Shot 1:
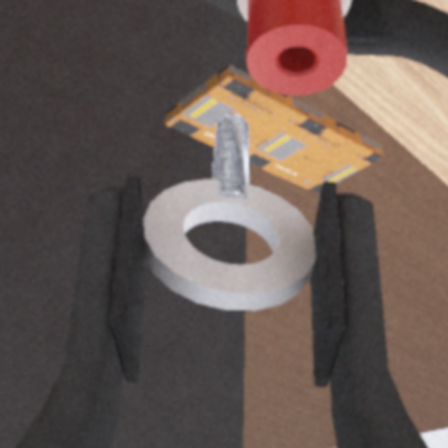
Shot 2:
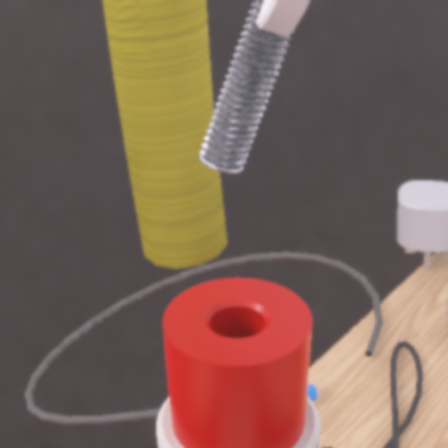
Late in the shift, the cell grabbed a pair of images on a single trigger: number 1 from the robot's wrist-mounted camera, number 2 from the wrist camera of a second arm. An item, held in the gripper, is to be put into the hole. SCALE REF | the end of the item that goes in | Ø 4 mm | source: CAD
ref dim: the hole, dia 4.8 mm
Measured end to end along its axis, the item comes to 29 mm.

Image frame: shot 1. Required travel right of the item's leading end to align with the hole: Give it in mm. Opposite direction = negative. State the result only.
+7.9
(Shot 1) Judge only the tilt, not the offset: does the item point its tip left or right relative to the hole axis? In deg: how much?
1° left
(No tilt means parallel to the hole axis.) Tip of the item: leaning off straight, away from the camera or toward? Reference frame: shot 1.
Away
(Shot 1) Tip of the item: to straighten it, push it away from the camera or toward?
Toward
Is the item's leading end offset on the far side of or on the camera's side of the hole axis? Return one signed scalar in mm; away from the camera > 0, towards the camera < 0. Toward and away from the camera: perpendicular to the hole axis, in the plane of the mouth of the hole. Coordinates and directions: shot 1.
-0.2
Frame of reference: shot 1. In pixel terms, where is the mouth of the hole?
(297, 61)
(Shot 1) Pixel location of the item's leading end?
(232, 127)
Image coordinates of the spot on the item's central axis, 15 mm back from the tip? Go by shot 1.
(230, 205)
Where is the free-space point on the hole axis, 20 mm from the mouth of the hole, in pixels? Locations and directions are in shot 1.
(302, 192)
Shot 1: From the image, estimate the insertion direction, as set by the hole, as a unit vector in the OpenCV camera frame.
[0.00, -0.75, 0.66]
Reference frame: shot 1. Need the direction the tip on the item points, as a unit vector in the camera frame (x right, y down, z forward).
[-0.02, -0.50, 0.86]
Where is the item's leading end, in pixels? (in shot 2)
(220, 163)
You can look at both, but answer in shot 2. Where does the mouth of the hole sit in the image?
(237, 318)
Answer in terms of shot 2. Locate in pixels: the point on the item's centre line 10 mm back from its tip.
(258, 56)
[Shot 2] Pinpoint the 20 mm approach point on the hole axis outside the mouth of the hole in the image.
(237, 92)
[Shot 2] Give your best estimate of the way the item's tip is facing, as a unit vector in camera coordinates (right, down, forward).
[-0.34, 0.76, 0.56]
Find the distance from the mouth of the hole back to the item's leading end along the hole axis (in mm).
10.9
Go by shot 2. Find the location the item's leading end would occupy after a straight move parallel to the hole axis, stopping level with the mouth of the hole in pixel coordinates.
(222, 269)
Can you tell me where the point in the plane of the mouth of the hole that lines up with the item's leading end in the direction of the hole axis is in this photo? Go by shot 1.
(234, 60)
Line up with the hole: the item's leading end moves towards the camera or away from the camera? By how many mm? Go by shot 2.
7.8 mm towards
